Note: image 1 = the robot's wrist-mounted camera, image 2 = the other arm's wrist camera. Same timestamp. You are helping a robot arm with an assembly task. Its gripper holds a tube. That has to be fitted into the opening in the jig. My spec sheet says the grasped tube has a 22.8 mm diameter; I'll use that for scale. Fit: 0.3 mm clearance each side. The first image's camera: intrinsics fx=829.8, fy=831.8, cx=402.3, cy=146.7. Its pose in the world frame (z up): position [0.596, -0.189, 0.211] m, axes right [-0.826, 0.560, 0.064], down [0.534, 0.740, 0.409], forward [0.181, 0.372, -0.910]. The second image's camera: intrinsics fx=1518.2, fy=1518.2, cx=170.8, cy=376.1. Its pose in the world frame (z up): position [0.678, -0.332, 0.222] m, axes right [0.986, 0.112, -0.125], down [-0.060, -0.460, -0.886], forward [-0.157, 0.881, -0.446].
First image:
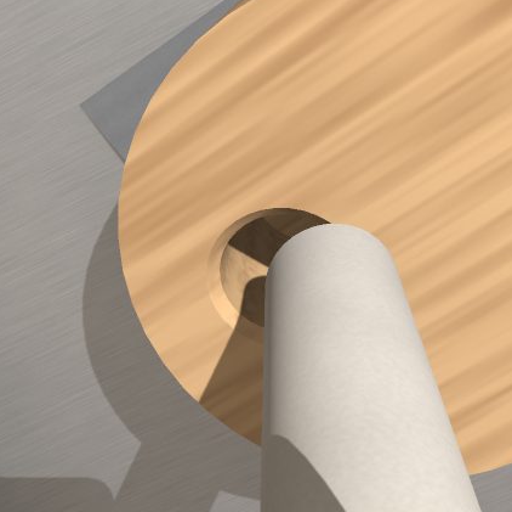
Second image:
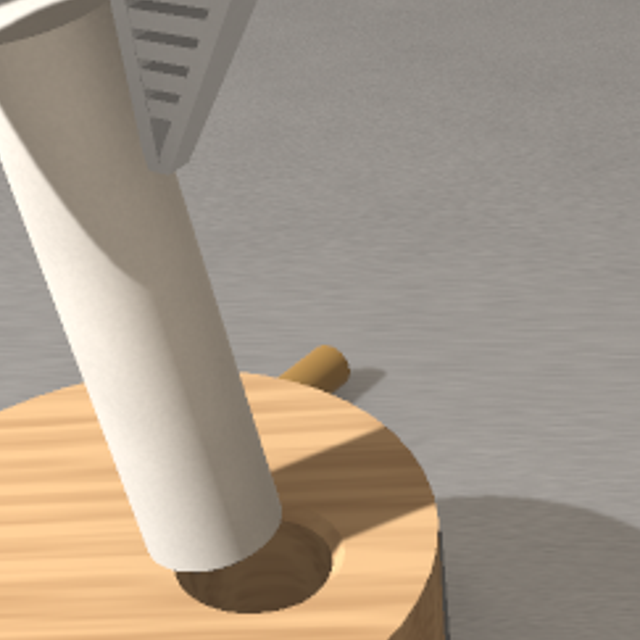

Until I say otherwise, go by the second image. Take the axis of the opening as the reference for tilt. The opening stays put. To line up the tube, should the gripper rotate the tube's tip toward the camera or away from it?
Rotate the tip 3° away from the camera.
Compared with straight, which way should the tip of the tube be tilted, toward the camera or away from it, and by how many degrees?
Away from the camera, 3°
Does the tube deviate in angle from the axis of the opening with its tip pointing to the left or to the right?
Right
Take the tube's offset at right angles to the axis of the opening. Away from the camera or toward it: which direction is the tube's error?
Away from the camera.
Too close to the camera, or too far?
Too far.
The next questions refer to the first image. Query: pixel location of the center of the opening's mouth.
(284, 279)
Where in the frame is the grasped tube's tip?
(331, 283)
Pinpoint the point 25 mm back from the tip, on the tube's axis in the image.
(343, 356)
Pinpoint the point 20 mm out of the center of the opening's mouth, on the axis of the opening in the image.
(267, 343)
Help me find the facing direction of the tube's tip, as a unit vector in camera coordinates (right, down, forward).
[-0.15, -0.26, 0.95]
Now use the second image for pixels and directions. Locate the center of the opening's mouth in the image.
(258, 555)
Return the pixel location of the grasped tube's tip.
(215, 530)
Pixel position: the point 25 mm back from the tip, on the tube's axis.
(171, 404)
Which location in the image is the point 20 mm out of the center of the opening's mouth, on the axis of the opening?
(244, 454)
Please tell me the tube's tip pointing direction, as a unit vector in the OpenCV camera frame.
[0.28, 0.83, 0.48]
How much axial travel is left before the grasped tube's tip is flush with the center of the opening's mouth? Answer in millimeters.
1.8 mm
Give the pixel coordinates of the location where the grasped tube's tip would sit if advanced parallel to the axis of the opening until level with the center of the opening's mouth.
(216, 539)
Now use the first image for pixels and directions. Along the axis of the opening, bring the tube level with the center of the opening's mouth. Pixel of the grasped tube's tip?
(332, 278)
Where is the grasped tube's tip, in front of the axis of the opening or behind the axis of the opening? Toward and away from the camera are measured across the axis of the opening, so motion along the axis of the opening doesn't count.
In front
